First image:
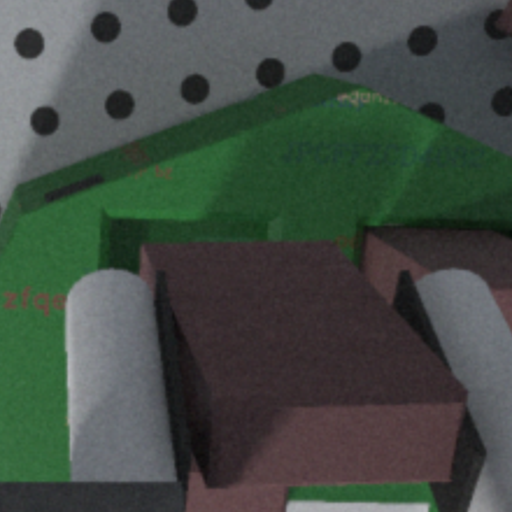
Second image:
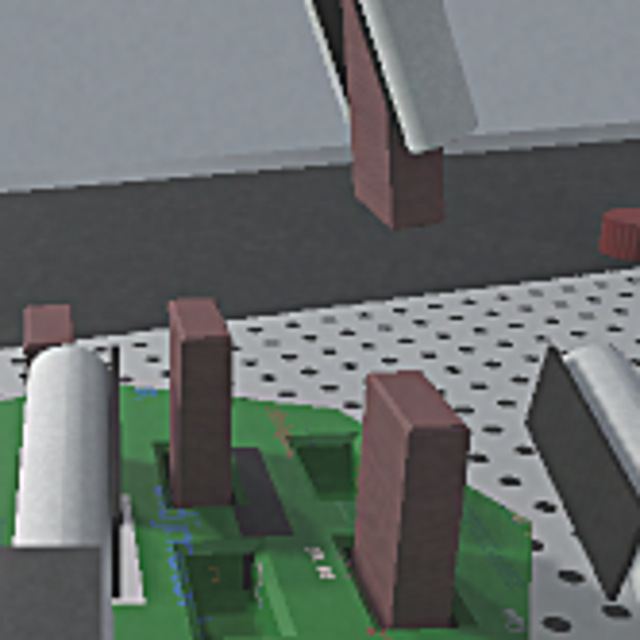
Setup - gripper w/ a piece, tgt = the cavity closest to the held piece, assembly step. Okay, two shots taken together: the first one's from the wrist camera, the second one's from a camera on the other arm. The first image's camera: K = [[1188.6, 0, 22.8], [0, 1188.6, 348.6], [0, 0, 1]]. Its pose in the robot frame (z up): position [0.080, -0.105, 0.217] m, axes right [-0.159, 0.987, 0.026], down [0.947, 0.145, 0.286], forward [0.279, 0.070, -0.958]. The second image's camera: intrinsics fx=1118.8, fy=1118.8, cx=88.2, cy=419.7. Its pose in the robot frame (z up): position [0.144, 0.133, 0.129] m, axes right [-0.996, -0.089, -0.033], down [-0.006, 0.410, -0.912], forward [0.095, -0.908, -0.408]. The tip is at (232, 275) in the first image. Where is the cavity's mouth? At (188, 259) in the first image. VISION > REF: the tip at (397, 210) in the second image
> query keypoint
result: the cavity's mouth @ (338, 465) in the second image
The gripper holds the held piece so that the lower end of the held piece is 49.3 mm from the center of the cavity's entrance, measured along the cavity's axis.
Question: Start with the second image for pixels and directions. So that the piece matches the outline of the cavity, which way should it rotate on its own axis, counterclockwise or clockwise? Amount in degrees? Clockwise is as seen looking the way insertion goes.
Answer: clockwise, 2°

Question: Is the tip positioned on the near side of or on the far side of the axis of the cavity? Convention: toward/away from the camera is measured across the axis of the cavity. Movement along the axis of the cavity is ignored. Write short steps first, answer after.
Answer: The second image: tip at (397, 210), cavity at (338, 465)
The first image: tip at (232, 275), cavity at (188, 259)
Let g be the gap along the axis, d the offset away from the second image's camera, and s the offset to the right in the second image
s ≈ 7.4 mm
In the second image it looks 46.7 mm out along the axis: 0.9 g + 0.44 d - 0.01 s = 46.7
In the first image it looks 4.7 mm out along the axis: 0.27 g - 0.8 d - 0.54 s = 4.7
Solving: g = 49.2 mm, d = 5.7 mm
=> far side

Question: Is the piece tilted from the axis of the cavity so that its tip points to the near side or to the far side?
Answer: far side

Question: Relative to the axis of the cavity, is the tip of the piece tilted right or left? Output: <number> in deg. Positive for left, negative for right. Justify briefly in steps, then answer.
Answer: Tip at (397, 210)
10 mm back along its center line: (395, 156)
If it were straight, that would be at (402, 155)
The difference has a component of 7.0 px left
At about 5.84 px/mm, that's 7.0 / 5.84 = 1.2 mm
Its rear end leans asin(1.2 / 10) = 7° that way, so its tip points right
=> -7
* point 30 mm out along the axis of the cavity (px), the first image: (223, 306)
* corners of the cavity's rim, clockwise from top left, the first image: (111, 219), (271, 224), (264, 298), (107, 293)
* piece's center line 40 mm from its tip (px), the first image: (335, 439)
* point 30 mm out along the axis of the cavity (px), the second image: (348, 320)
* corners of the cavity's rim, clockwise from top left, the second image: (294, 438), (353, 436), (387, 494), (322, 497)
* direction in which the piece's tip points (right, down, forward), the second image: [0.17, 0.88, 0.45]
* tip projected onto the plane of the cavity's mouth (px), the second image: (377, 455)
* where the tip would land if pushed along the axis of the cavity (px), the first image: (172, 205)
